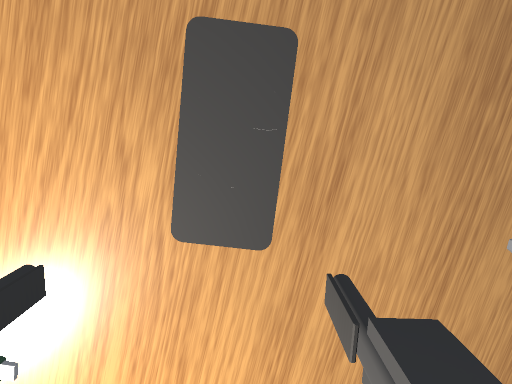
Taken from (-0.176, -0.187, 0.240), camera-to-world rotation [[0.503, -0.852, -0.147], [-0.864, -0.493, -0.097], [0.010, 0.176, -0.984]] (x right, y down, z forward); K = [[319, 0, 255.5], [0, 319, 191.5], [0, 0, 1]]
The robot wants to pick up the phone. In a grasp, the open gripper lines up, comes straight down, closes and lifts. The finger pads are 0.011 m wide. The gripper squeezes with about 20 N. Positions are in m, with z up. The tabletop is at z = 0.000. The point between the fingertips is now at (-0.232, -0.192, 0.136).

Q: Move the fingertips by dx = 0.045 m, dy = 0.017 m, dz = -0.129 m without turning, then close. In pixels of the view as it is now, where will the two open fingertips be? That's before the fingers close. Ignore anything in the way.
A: (163, 137) and (298, 142)

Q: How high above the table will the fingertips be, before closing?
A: 0.008 m

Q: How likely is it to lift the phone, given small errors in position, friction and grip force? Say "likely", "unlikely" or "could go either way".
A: could go either way
